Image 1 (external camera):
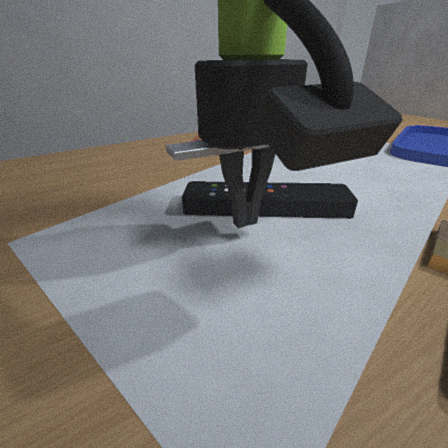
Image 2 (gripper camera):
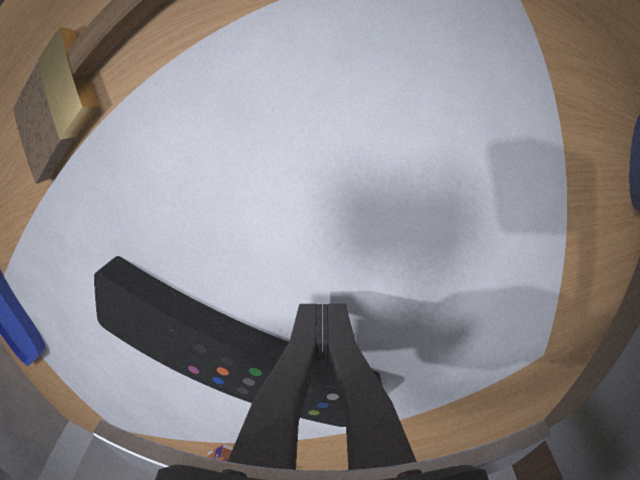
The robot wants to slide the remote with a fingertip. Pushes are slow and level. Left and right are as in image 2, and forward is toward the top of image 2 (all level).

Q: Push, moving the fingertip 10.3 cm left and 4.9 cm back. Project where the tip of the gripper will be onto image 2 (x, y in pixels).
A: (160, 359)

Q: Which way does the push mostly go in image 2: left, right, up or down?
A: left

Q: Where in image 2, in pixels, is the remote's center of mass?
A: (233, 361)

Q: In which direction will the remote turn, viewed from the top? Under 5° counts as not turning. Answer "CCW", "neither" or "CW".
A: CCW
